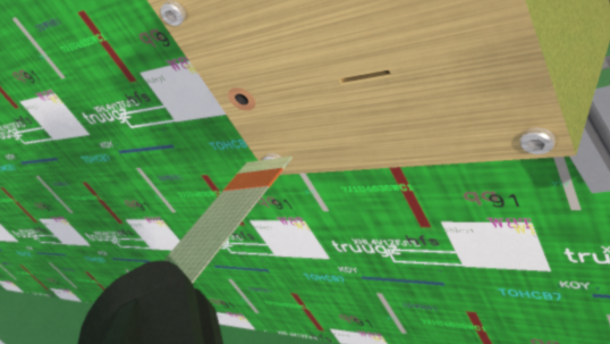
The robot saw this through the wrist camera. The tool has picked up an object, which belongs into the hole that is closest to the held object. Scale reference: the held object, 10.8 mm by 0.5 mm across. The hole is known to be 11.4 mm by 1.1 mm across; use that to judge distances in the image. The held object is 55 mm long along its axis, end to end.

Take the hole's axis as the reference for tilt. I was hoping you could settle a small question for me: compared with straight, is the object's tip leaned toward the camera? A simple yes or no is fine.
No
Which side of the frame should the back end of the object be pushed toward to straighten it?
Right
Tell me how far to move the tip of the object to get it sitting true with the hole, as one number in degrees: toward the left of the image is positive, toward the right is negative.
7°
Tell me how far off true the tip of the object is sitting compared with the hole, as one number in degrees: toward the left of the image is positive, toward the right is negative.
-7°
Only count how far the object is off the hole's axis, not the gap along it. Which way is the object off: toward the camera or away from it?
Away from the camera, 1.1 mm.
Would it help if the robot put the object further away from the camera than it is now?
No
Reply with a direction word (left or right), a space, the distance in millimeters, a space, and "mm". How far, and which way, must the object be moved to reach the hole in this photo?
right 9.1 mm
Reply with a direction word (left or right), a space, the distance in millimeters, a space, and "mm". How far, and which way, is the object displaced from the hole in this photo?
left 9.1 mm
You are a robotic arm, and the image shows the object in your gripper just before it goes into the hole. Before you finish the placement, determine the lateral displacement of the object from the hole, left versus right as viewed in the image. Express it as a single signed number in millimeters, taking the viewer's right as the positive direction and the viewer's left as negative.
-9.1 mm
